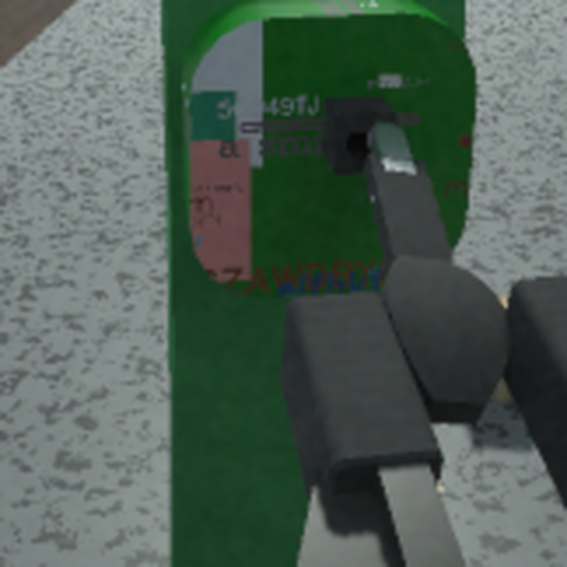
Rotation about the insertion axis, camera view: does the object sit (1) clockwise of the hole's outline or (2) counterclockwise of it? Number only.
1

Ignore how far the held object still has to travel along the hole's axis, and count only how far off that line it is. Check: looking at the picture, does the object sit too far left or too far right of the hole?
Too far right

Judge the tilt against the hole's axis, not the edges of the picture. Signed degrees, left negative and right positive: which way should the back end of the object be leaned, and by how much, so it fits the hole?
+4°

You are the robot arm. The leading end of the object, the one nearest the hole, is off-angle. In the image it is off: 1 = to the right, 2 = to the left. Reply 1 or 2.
1

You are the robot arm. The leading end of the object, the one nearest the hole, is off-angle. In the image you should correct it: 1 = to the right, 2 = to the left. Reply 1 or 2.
2

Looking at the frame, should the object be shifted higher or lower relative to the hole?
Lower

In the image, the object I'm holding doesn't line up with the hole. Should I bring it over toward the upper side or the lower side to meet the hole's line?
lower

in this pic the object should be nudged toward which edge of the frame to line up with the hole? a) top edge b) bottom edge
b

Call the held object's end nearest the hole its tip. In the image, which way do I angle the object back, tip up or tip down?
Tip down
